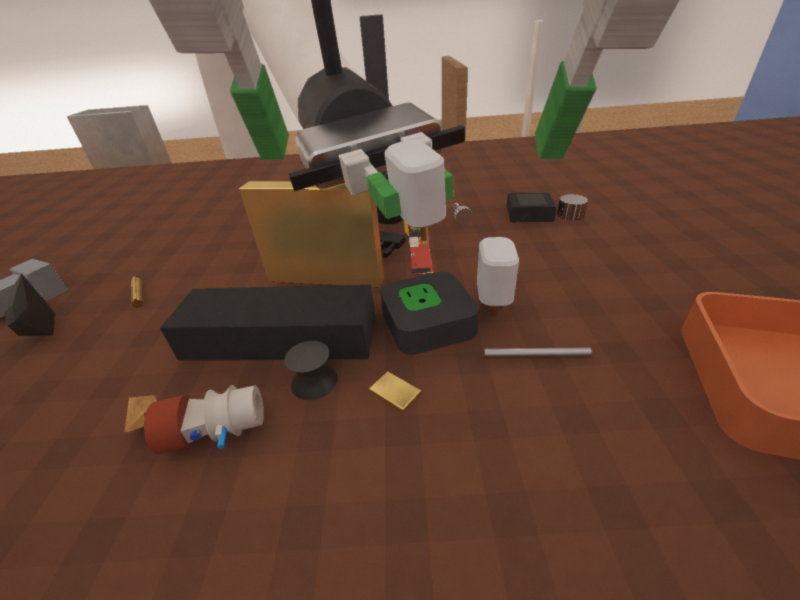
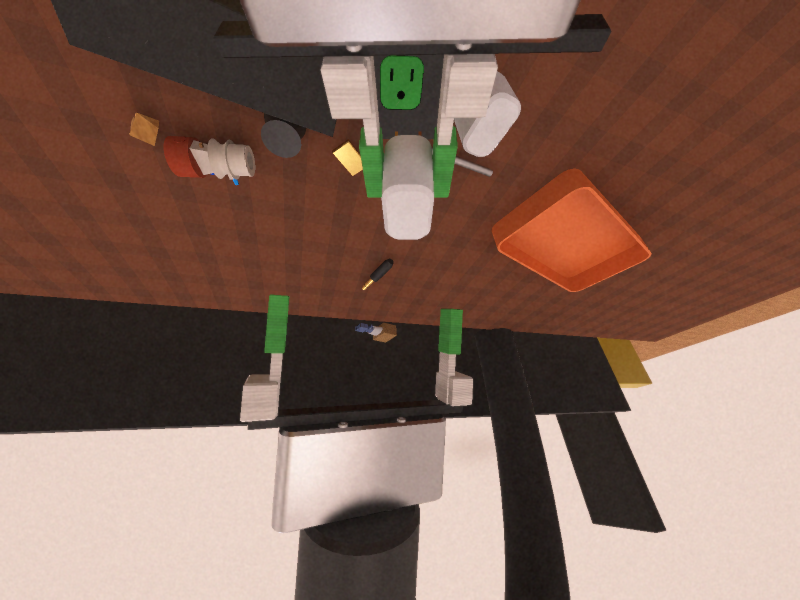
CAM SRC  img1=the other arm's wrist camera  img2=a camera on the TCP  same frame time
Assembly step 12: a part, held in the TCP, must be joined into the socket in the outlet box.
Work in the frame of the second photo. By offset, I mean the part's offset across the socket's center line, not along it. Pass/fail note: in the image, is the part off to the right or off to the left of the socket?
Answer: Off to the left

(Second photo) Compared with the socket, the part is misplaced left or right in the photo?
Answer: Left

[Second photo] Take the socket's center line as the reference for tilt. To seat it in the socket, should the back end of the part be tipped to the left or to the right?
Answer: right

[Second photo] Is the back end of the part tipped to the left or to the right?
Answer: left

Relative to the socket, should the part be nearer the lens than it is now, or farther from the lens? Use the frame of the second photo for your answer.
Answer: Nearer

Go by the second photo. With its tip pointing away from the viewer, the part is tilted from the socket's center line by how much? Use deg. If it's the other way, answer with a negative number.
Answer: -5

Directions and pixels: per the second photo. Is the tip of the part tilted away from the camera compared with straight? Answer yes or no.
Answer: no

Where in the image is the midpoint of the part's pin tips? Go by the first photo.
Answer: (420, 235)

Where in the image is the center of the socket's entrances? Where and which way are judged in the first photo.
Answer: (419, 296)

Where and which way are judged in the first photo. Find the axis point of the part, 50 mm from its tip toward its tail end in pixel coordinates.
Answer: (413, 157)

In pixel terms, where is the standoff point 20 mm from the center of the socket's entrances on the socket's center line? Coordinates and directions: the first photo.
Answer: (418, 272)

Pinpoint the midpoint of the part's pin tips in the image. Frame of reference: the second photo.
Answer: (408, 144)

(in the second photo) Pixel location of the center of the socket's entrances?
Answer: (401, 84)

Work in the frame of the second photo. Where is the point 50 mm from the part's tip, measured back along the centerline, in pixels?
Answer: (407, 213)

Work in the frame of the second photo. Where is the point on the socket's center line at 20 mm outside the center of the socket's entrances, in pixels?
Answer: (404, 100)

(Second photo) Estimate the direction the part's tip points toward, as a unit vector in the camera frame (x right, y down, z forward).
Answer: [0.02, -0.91, 0.42]

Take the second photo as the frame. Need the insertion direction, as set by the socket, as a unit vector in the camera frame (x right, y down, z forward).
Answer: [-0.08, -0.86, 0.51]

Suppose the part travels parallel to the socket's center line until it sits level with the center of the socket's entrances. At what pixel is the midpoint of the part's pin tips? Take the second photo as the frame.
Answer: (400, 99)

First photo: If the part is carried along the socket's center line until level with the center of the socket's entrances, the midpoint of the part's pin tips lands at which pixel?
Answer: (423, 302)

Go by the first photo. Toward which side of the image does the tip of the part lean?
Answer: Right

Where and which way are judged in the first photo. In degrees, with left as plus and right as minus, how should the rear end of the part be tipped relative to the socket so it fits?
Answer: -3°

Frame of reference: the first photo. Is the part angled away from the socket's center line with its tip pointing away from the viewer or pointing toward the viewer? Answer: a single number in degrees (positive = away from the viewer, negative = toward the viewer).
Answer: 8

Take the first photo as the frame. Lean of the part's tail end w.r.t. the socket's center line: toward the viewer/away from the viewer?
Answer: Toward

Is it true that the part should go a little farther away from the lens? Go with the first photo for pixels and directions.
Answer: Yes

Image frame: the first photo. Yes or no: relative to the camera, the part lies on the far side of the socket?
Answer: No
